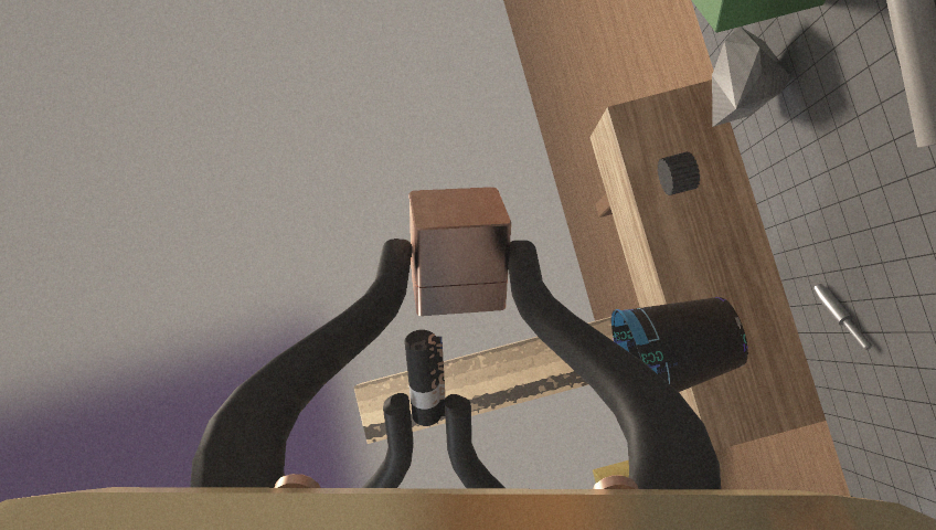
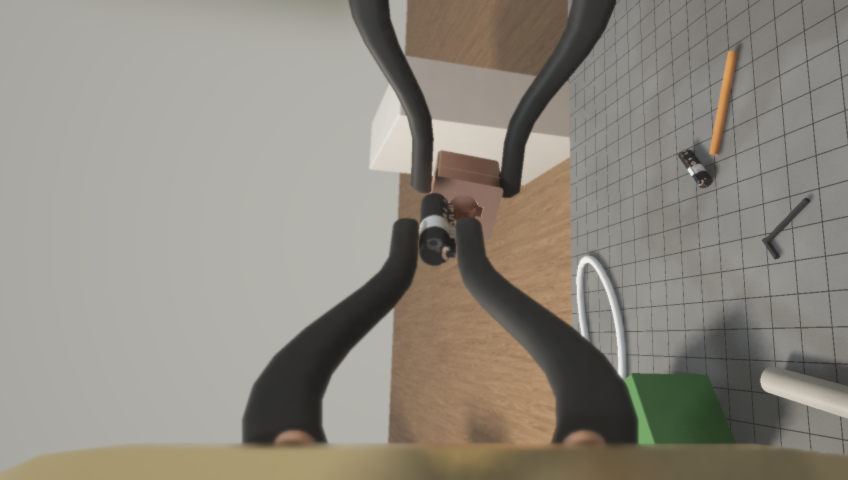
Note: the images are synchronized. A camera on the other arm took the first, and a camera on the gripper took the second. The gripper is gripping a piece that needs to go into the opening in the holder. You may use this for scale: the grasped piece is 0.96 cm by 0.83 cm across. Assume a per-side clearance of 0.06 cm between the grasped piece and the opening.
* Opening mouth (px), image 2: (463, 209)
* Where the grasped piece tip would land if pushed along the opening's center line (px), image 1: (419, 304)
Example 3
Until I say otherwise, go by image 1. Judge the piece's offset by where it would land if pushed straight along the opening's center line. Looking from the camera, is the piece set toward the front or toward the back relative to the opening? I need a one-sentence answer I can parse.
It is set toward the front.
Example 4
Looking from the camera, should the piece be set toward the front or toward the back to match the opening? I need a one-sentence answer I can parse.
It should be set toward the back.
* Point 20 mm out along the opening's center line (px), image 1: (456, 350)
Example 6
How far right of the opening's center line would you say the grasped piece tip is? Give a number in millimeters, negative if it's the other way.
-9.3
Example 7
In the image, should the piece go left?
No
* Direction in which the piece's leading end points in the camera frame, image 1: [-0.02, -0.83, -0.56]
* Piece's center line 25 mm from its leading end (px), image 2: (434, 247)
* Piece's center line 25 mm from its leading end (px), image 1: (426, 407)
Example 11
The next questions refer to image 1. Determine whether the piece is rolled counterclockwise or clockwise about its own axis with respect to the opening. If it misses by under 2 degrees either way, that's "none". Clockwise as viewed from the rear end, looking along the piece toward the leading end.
Counterclockwise
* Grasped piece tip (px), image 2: (434, 204)
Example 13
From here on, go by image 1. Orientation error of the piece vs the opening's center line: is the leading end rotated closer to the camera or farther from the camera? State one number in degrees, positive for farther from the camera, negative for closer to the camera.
-1
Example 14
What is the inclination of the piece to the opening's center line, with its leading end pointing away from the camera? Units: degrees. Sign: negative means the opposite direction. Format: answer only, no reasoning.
-1
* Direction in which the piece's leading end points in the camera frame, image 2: [0.02, -0.50, 0.87]
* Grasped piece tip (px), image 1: (420, 339)
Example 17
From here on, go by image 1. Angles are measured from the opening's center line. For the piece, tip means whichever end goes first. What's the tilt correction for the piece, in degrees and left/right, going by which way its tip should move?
3° right
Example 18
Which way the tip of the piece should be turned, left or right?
It should be turned to the right.
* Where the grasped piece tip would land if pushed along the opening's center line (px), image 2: (436, 189)
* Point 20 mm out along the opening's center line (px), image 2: (463, 239)
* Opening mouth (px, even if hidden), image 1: (457, 290)
